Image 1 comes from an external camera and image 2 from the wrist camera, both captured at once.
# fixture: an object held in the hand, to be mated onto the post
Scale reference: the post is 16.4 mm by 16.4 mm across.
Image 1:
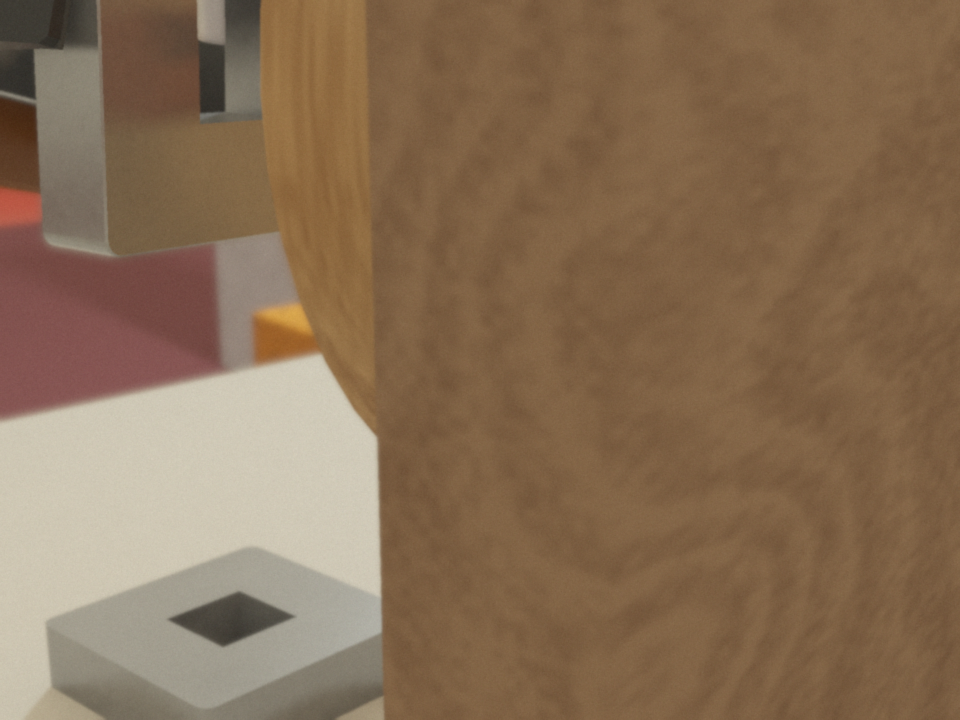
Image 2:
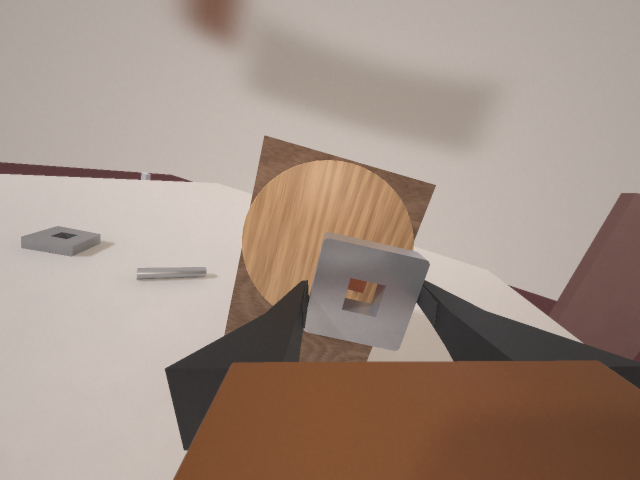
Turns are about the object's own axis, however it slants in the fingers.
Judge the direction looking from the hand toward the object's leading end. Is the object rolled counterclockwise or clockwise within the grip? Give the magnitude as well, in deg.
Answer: 15 degrees clockwise

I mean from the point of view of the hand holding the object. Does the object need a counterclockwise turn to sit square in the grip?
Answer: yes
